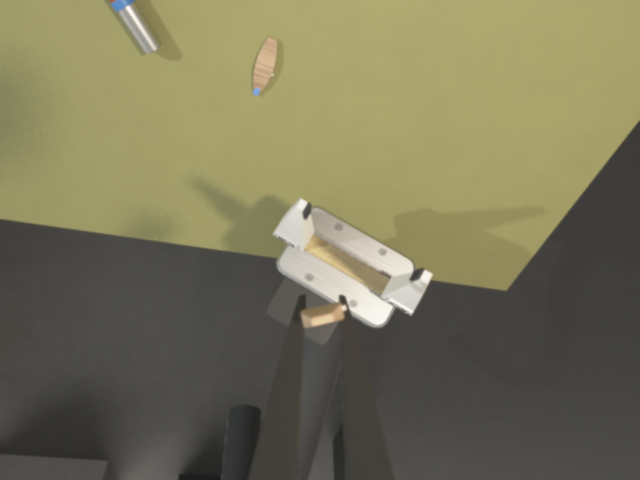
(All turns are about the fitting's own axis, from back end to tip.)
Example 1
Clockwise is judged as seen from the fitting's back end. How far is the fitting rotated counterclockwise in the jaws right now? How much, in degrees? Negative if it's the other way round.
13.3
